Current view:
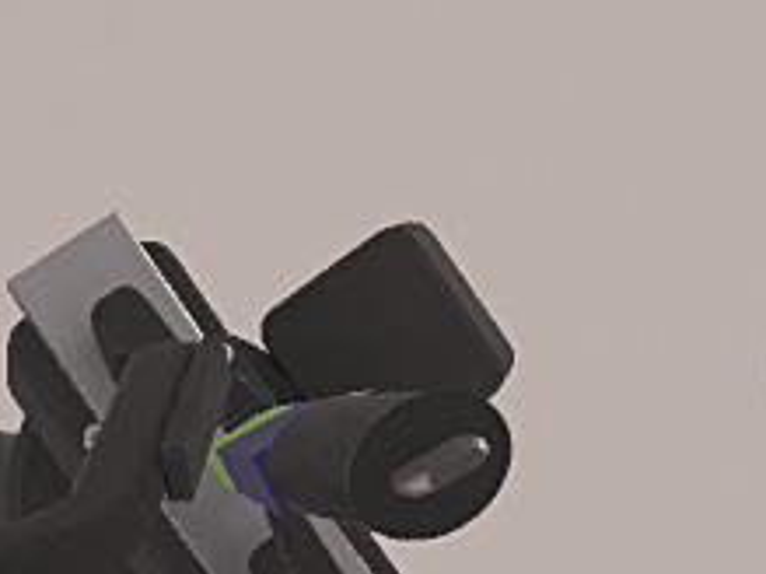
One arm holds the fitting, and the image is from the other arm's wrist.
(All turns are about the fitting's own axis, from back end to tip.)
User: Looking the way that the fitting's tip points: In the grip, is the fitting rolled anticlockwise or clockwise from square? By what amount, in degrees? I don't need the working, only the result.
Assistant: 7° anticlockwise

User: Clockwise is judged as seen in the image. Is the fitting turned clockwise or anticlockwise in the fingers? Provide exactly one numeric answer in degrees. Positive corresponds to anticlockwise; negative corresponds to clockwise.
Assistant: -7
